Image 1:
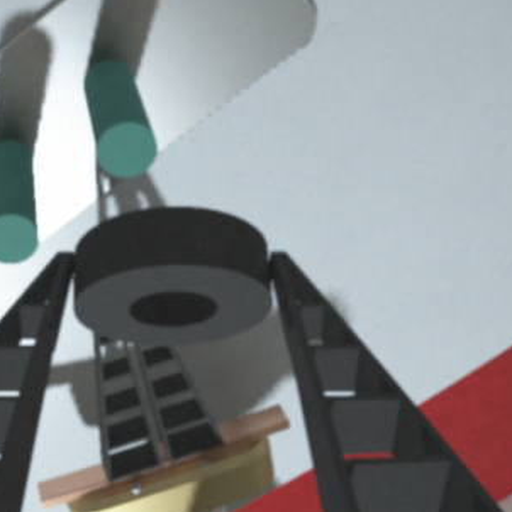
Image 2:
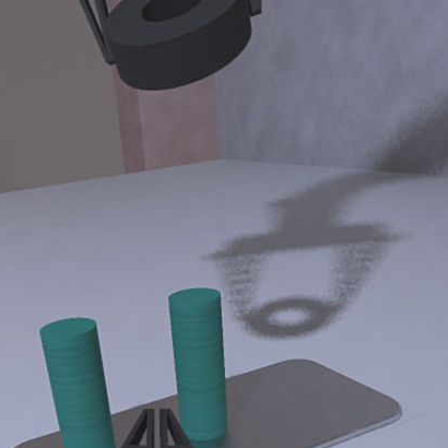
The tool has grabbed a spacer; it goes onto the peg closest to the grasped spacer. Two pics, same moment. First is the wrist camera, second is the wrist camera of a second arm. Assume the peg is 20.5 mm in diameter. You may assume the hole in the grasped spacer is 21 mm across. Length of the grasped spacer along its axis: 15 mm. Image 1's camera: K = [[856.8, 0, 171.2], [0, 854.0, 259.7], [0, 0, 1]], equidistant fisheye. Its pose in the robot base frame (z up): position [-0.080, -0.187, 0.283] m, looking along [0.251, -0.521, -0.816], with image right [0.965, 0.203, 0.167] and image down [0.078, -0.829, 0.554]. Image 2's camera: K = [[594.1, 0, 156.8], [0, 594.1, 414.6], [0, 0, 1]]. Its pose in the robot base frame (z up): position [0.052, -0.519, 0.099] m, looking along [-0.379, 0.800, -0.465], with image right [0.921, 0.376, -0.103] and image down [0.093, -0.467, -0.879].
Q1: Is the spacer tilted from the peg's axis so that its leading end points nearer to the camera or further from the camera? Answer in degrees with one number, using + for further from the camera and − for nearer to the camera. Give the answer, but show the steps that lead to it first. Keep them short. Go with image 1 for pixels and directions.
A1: Leading end at (171, 254)
10 mm back along its center line: (172, 291)
If it were straight, that would be at (178, 278)
The difference has a component of 15.1 px further from the camera
At about 3.4 px/mm, that's 15.1 / 3.4 = 4.4 mm
Its tail end leans asin(4.4 / 10) = 26° that way, so its leading end points nearer to the camera
Answer: -26
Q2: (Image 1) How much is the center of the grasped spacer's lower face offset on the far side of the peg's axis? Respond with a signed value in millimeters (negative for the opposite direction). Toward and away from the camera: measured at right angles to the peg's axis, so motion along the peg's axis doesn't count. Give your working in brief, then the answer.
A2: Image 1: leading end at (171, 254), peg at (127, 150)
Image 2: leading end at (183, 50), peg at (194, 295)
Let g be the gap along the axis, d the offset away from image 1's camera, and s the offset to the right in image 1
s ≈ 3.7 mm
In image 1 it looks 27.0 mm out along the axis: 0.46 g + 0.89 d - 0.01 s = 27.0
In image 2 it looks 82.5 mm out along the axis: 0.96 g - 0.29 d + 0.02 s = 82.5
Solving: g = 82.2 mm, d = -12.1 mm
Answer: -12.1
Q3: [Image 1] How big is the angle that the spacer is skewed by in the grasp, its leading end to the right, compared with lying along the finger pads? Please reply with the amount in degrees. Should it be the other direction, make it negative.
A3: -2
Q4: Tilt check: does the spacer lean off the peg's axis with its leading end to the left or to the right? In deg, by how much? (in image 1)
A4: Right, 13°
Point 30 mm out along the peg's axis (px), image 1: (139, 194)
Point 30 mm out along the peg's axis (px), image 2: (188, 215)
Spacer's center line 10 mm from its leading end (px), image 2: (175, 19)
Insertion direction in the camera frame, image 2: [0.10, 0.88, 0.47]
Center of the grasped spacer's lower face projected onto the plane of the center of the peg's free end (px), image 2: (200, 286)
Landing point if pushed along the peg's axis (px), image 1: (128, 115)
